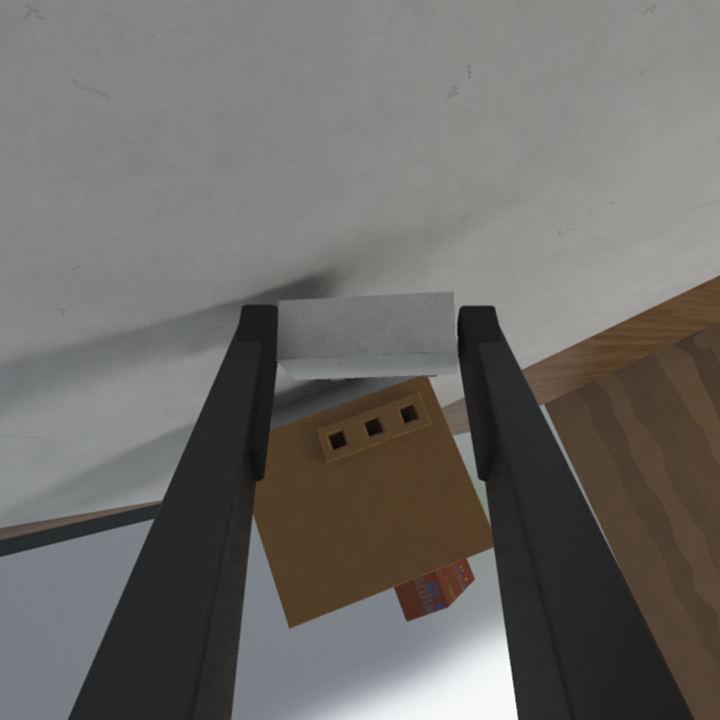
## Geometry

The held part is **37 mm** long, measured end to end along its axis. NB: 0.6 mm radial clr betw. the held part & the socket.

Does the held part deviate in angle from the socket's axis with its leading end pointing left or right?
right
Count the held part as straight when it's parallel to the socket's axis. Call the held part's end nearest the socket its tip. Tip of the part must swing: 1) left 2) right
1
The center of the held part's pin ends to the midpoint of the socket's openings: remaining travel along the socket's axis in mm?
Unclear when looking along the axis: roughly 34 to 55 mm. A look from the side would help.
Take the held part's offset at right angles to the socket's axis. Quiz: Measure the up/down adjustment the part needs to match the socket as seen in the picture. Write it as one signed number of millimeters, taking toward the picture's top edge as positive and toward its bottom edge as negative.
-7 mm
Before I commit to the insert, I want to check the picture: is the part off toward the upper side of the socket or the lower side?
It's off toward the upper side in the picture.
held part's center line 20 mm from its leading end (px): [374, 349]
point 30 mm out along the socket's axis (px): [375, 406]
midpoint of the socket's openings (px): [373, 426]
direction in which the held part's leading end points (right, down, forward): [0.14, 0.27, 0.95]
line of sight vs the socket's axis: 10°
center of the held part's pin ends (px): [383, 371]
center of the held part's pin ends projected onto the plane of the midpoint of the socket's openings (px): [379, 404]
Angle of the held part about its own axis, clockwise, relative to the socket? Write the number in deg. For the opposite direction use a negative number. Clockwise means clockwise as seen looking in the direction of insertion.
+20
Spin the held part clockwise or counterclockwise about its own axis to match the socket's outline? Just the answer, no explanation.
counterclockwise
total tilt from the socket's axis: 8°
